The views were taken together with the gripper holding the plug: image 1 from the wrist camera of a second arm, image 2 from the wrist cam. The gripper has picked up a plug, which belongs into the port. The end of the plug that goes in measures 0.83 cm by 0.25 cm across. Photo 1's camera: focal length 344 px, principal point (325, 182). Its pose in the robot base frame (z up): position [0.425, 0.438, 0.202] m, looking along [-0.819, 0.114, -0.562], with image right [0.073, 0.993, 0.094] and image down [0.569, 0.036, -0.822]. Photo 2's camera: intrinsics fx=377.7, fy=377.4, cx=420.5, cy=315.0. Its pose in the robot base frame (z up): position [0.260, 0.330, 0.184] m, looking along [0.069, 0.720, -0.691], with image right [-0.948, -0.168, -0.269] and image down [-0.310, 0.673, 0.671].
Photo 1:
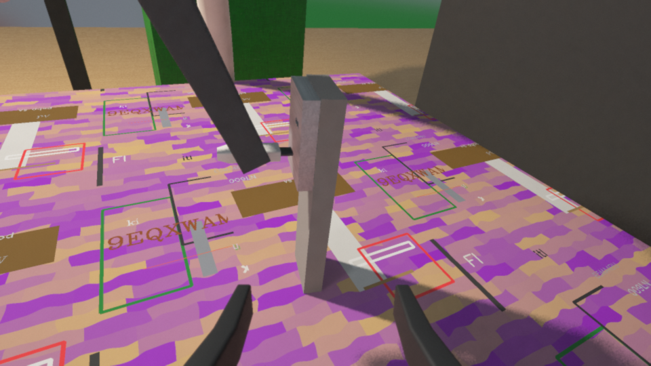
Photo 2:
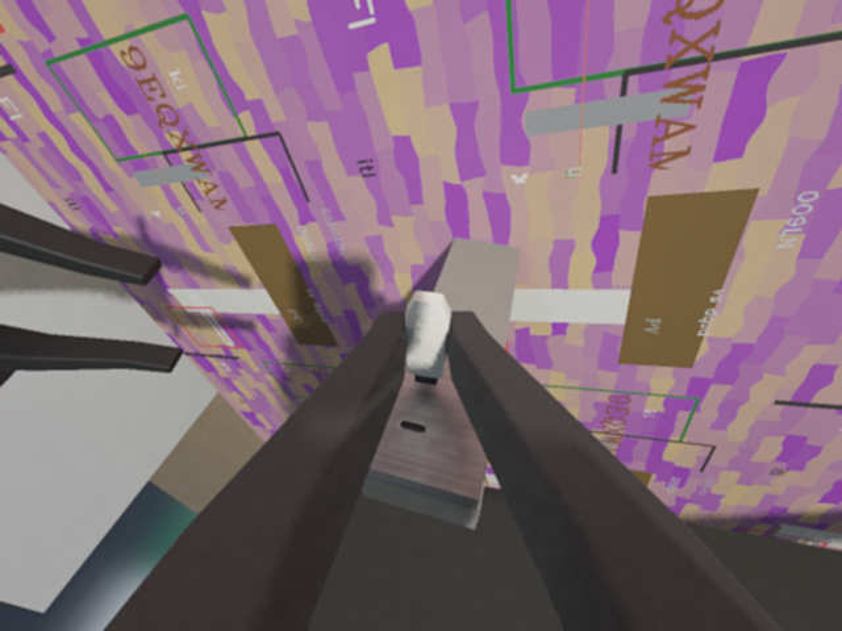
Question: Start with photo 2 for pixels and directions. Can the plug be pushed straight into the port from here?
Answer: Not yet. Roll the plug 5 degrees clockwise, as seen from its tail end. Move the plug 4.2 mm left and 16.3 mm towards the camera. Then slide it straight in.

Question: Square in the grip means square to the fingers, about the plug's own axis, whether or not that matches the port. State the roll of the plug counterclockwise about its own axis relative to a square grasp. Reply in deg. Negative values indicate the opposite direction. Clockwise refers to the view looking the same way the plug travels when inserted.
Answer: -11

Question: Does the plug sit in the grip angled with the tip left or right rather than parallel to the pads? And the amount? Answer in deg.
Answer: 1 degree left
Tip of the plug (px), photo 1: (292, 151)
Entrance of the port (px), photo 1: (297, 122)
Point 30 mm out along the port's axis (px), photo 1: (237, 123)
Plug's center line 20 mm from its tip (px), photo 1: (254, 152)
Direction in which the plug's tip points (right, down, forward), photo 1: [0.97, -0.06, 0.25]
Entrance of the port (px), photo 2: (412, 426)
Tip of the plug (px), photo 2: (425, 381)
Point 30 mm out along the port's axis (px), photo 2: (412, 369)
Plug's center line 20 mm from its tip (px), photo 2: (427, 343)
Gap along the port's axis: 2.0 mm
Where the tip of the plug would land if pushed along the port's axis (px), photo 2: (425, 384)
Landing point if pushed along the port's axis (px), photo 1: (295, 151)

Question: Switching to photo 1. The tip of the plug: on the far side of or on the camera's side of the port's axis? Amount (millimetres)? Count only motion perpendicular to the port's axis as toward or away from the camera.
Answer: 7.6 mm to the far side

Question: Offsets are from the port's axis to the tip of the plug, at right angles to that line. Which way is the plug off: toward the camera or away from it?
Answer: Away from the camera, 7.6 mm.
